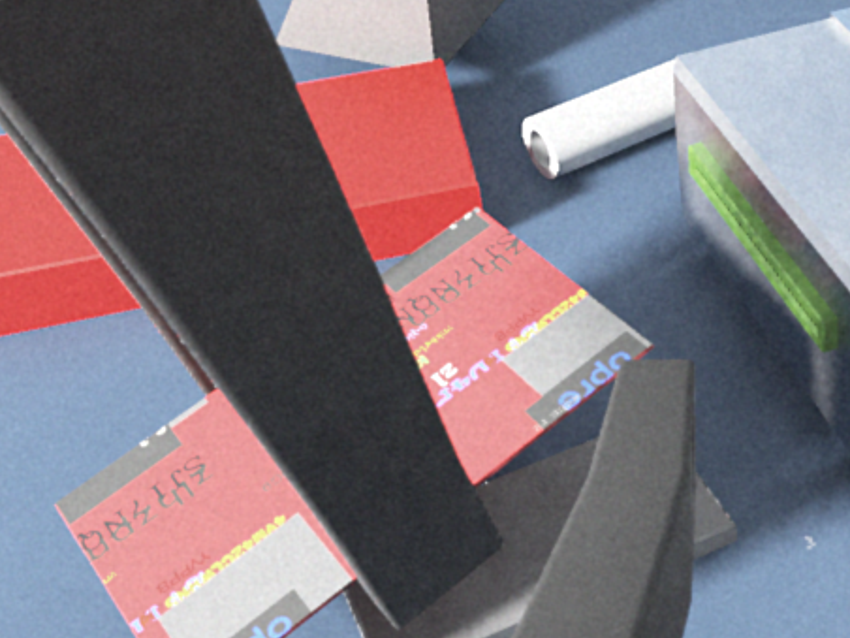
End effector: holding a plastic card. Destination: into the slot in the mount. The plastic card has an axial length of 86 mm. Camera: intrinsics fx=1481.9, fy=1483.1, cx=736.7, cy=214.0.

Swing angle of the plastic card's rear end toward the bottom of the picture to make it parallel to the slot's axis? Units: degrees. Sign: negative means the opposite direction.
-20
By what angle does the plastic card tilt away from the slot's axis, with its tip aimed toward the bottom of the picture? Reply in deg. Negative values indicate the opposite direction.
-20
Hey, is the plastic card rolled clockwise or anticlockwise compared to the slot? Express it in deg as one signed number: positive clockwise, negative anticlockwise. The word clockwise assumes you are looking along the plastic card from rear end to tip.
0
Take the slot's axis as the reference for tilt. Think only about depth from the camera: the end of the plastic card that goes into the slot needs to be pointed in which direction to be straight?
Toward the camera
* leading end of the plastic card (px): (559,272)
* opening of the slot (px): (749,241)
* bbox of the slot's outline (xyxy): [695, 166, 812, 328]
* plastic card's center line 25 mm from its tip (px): (442,359)
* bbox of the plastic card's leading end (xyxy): [481, 209, 649, 343]
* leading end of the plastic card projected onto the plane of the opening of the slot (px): (749,217)
